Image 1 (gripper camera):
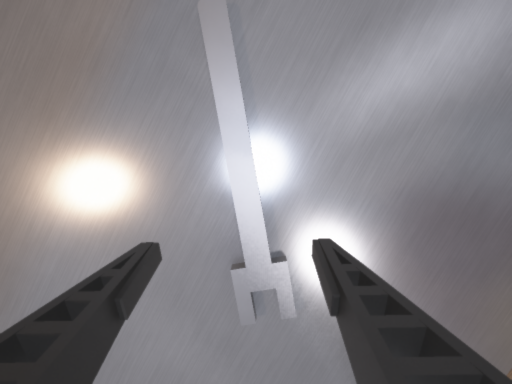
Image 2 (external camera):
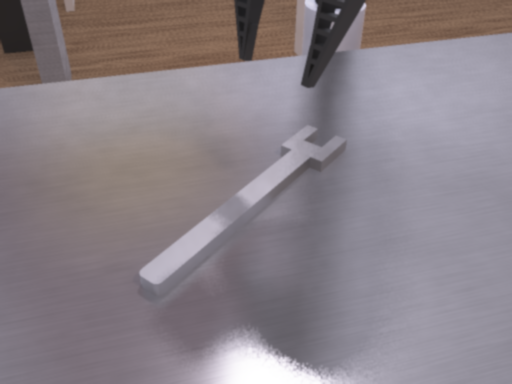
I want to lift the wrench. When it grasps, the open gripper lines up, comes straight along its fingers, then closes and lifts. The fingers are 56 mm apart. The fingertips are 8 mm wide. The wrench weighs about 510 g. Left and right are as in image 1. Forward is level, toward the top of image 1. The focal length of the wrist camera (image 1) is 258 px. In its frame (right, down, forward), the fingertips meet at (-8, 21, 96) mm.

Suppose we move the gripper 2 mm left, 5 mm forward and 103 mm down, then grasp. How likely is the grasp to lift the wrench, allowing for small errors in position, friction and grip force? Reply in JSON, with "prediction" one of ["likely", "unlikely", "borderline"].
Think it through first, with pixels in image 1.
Open fingertips: (209, 200) and (281, 198)
Their height above the table: 6 mm
Way in: clear.
The fingers overlap it by 7 mm from their tips.
Width at the pads: 20 mm
Once gripped, the pads press on it about 10° from head-on.
Weight: about 510 g
Center of mass: (244, 184)
The pads can hold that.
Answer: {"prediction": "likely"}
